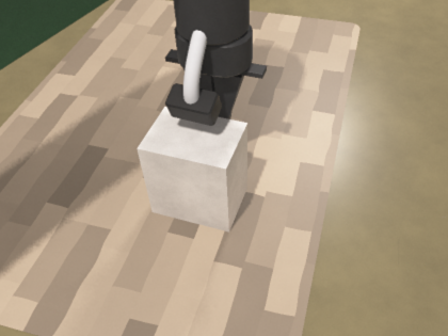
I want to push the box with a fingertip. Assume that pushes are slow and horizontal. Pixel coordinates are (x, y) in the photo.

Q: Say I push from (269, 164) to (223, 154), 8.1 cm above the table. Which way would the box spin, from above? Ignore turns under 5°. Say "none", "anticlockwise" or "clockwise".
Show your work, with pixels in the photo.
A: In the photo, it goes mostly left.
The center of mass is at (197, 169). Projected to the push's height, it's at (194, 148).
The push's line passes through the center of mass.
Pushing left, through the center of mass, slides it with almost no turn.
Answer: none
